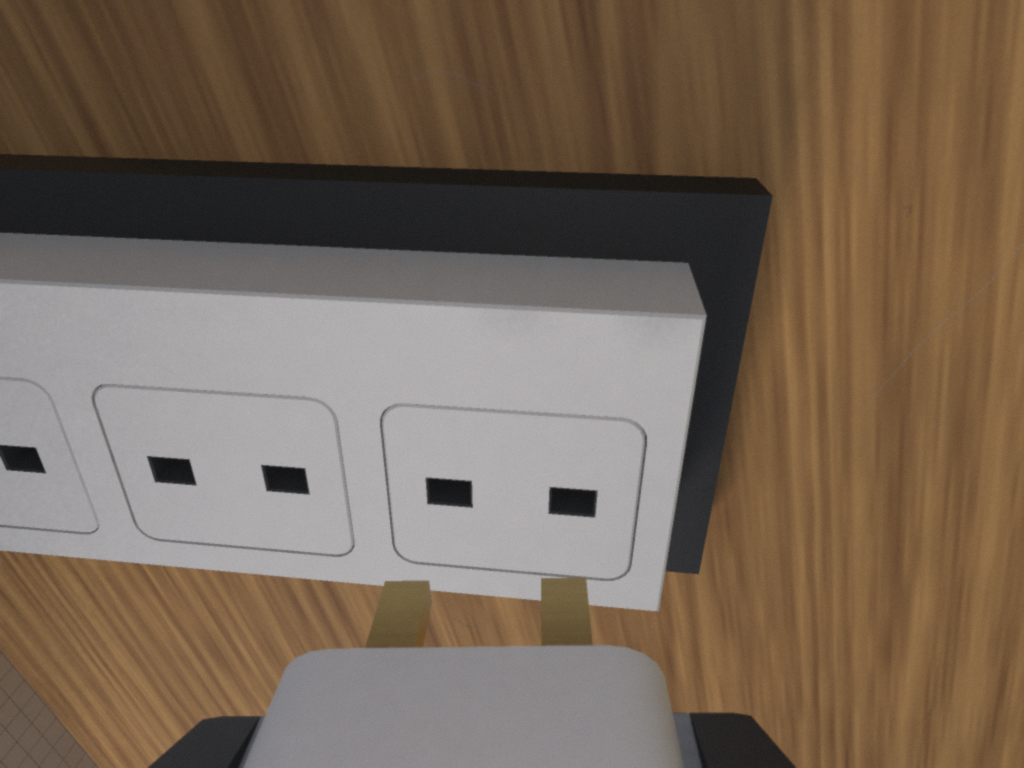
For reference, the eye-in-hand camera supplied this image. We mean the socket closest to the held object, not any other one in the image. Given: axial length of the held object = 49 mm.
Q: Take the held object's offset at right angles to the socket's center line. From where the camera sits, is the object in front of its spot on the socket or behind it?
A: in front

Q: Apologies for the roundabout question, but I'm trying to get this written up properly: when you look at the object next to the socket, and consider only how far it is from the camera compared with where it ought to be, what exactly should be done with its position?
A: Move it farther from the camera

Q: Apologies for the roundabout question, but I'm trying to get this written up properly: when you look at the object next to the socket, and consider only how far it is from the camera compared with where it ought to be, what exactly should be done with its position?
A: Move it farther from the camera

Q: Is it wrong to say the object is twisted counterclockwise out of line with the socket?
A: No

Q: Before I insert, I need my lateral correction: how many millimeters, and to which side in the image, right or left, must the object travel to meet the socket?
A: 1.1 mm, right

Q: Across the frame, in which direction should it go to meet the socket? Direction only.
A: right

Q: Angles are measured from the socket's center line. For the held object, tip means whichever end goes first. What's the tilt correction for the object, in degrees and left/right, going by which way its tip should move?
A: 4° right

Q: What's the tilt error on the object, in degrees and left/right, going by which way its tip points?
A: 4° left

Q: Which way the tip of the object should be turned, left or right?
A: It should be turned to the right.

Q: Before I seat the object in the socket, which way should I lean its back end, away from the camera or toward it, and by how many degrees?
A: Away from the camera, by 5 degrees.

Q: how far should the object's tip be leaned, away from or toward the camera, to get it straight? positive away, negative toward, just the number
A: -5°

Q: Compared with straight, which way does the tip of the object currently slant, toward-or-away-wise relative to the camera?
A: Away from the camera
